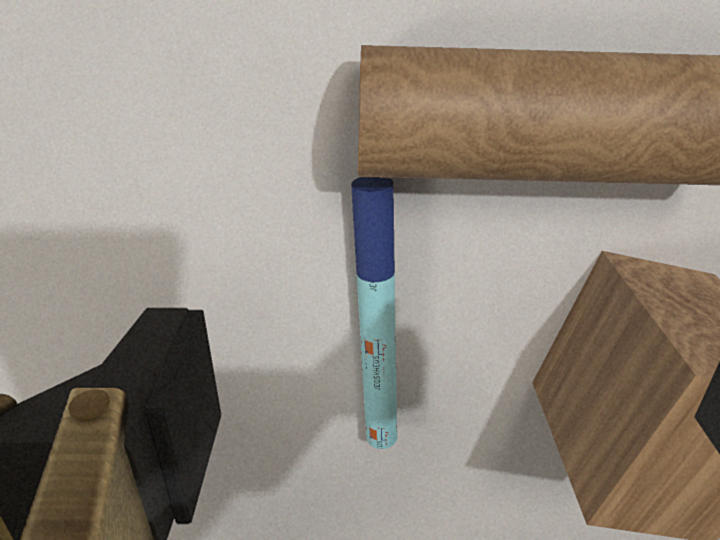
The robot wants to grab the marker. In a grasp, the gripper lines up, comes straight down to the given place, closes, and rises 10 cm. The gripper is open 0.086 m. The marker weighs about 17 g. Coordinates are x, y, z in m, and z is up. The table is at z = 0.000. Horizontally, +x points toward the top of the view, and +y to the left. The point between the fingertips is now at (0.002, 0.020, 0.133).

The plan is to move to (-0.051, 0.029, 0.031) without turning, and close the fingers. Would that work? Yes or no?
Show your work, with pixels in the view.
Open fingertips: (268, 288) and (496, 289)
Their height above the table: 0.031 m
Way in: clear.
Between the pads: nothing. They close 0.015 m short of it.
Answer: No
